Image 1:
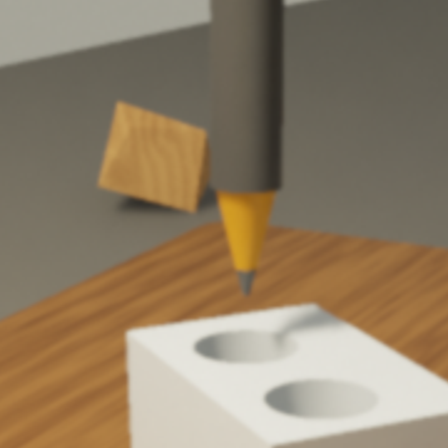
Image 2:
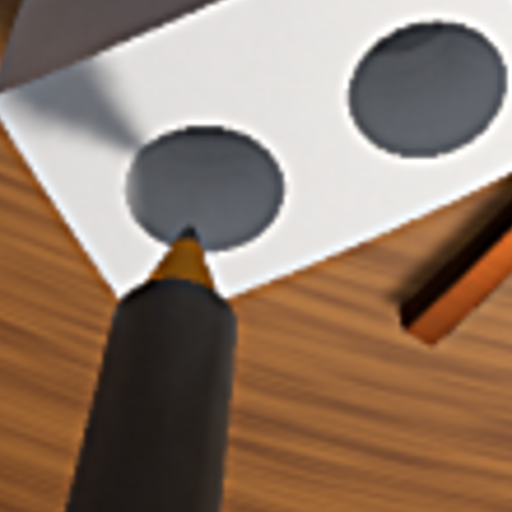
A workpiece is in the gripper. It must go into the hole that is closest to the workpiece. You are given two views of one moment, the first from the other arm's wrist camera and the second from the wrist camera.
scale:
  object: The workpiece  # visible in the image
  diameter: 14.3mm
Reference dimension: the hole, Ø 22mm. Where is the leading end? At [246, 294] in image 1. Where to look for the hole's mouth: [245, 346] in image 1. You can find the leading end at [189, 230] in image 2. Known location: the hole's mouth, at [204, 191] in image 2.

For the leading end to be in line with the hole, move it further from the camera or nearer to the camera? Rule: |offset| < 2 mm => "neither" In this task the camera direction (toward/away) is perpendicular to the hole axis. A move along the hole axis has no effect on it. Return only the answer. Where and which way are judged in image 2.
neither
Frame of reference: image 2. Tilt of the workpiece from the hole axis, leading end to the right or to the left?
right
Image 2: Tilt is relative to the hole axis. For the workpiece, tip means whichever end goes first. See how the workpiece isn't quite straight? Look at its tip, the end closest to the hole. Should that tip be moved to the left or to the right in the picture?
Left
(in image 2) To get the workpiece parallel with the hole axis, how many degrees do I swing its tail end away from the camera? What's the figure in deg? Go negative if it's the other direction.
0.5
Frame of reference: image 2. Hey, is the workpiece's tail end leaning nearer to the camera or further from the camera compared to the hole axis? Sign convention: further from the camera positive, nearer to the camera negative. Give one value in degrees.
-0.5
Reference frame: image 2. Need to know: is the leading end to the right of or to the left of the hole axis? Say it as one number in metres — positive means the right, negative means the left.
-0.0019
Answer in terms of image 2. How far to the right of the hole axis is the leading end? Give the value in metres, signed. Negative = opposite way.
-0.0019
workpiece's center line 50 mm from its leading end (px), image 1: [246, 41]
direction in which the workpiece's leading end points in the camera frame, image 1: [-0.02, 0.94, 0.35]
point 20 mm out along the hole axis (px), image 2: [204, 270]
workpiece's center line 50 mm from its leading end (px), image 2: [149, 480]
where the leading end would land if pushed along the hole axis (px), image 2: [190, 190]
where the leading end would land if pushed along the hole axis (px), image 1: [246, 343]
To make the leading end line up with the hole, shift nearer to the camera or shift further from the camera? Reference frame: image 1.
nearer
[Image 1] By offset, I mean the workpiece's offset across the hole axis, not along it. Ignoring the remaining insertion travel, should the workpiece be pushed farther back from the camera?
No.
